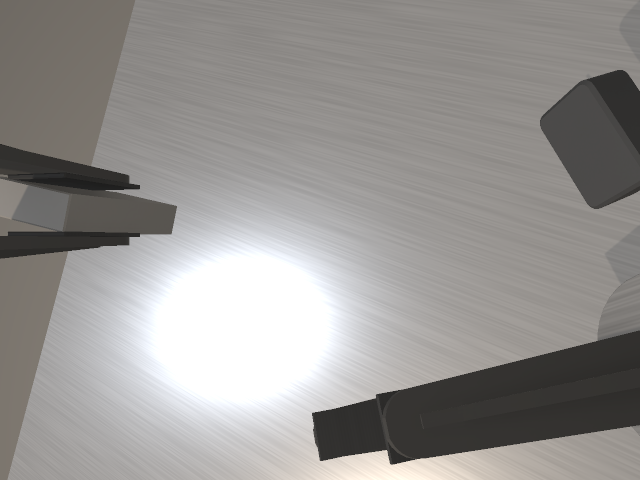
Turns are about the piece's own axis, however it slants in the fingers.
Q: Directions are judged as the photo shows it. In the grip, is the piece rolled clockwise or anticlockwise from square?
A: clockwise
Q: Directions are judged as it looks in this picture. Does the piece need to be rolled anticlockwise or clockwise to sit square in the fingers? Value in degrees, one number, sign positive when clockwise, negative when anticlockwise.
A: -13
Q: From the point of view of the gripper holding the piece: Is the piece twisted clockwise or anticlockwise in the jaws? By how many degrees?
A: 13° clockwise
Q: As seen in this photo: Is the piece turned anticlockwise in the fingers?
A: no
